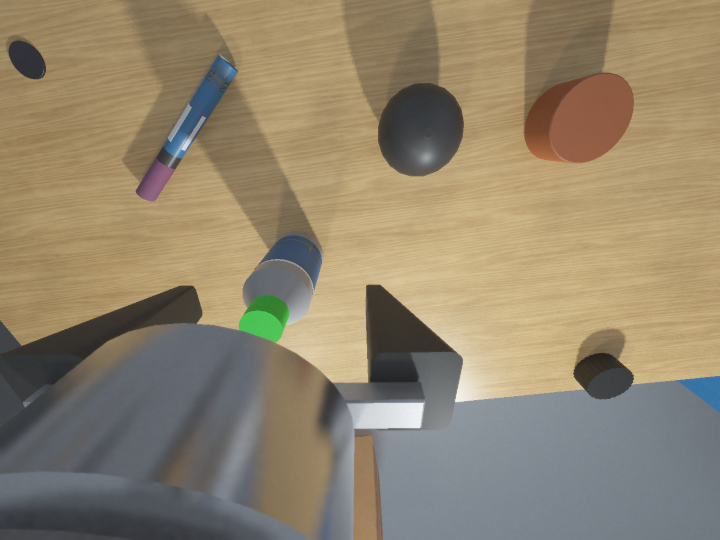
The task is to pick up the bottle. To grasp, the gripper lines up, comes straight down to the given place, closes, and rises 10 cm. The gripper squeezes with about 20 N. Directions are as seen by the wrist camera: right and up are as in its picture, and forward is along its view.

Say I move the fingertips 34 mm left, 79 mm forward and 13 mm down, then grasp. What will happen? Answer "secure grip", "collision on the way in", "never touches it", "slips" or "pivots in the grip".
secure grip

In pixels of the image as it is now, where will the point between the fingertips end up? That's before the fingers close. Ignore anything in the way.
(265, 306)

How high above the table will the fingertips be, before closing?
111 mm

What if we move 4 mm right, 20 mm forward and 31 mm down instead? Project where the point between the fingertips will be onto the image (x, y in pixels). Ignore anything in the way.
(302, 361)

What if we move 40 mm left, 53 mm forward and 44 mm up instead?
(239, 216)
